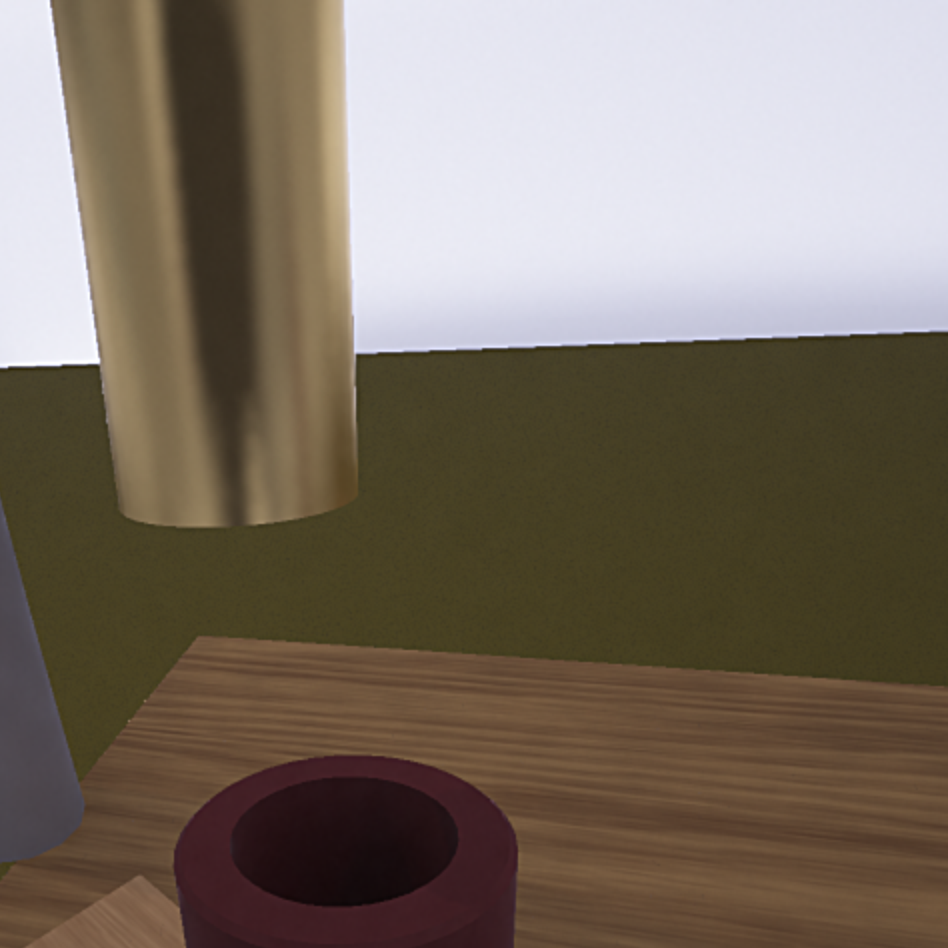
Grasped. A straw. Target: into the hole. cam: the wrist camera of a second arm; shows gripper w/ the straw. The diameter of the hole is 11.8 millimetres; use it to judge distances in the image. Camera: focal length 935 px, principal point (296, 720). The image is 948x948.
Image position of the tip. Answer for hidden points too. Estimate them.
(239, 497)
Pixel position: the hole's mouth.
(343, 834)
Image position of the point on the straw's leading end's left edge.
(120, 505)
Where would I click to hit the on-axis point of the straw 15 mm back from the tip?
(207, 112)
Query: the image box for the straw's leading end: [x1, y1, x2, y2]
[119, 474, 357, 527]
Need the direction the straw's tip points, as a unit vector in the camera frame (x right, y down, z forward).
[0.06, 0.90, 0.43]
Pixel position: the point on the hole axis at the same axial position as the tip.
(325, 505)
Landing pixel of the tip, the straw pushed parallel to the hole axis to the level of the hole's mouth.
(269, 813)
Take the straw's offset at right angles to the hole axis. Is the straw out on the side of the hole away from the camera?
Yes
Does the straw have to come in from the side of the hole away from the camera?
Yes
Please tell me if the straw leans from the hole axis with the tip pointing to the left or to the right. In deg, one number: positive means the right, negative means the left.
-0.7
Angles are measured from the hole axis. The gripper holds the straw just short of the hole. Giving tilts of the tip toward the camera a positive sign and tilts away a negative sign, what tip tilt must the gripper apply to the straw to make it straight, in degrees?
-1.7°
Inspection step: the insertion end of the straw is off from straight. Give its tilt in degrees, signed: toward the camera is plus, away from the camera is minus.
1.7°
